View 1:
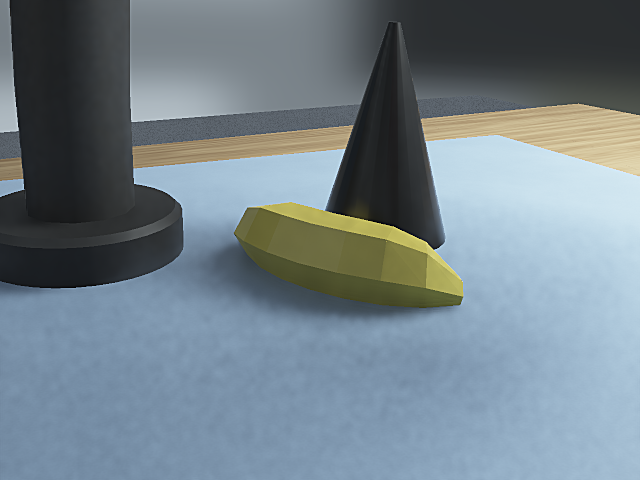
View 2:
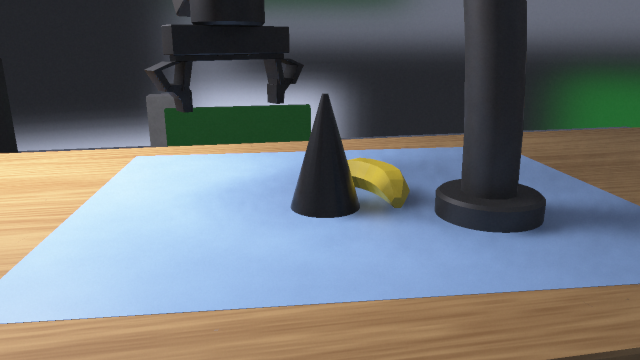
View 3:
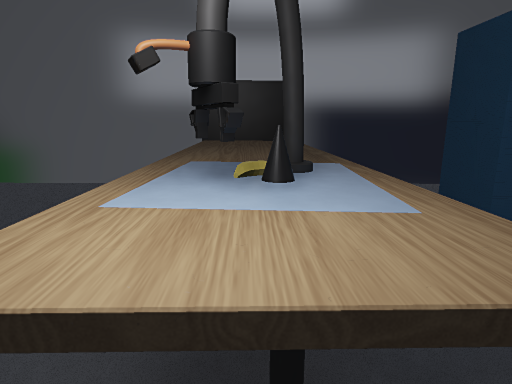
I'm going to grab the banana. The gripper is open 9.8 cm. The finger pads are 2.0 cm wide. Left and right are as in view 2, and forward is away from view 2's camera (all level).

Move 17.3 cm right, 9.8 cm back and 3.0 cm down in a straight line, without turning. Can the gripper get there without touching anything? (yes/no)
no
